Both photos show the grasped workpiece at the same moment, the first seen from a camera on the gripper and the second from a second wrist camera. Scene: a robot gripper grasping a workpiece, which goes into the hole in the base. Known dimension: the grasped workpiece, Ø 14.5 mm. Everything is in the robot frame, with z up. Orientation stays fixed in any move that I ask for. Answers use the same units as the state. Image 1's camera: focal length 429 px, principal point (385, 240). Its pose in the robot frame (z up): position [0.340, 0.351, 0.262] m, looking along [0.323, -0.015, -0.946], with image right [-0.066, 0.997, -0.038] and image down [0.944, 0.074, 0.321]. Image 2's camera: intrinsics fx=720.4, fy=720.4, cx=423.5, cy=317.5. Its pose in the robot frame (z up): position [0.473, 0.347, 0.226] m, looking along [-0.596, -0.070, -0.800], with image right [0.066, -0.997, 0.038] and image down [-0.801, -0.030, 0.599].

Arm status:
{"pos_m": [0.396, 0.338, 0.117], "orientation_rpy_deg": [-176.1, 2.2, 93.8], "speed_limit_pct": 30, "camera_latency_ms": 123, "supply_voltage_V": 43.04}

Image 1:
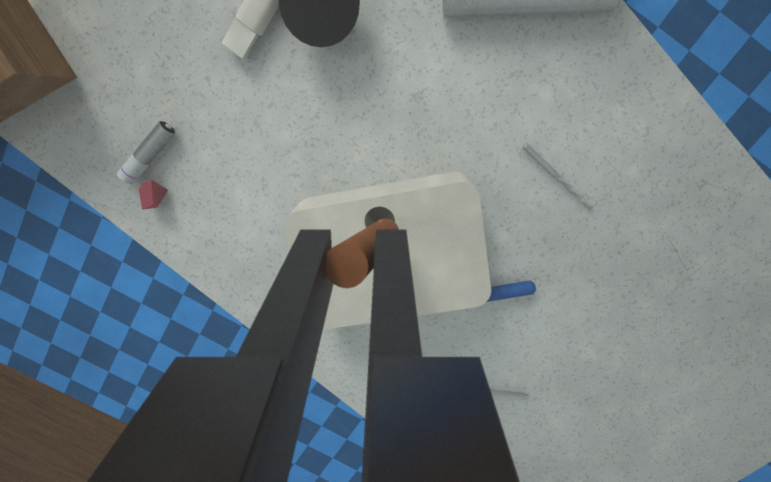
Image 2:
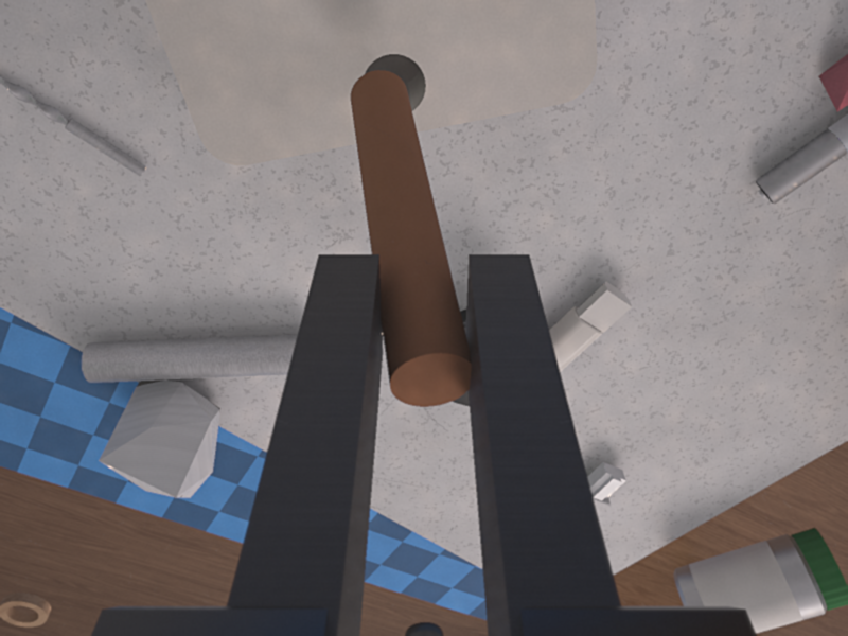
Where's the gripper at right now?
[0.396, 0.338, 0.117]

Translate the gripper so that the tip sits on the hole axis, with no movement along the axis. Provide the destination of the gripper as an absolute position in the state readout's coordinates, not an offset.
[0.394, 0.334, 0.117]
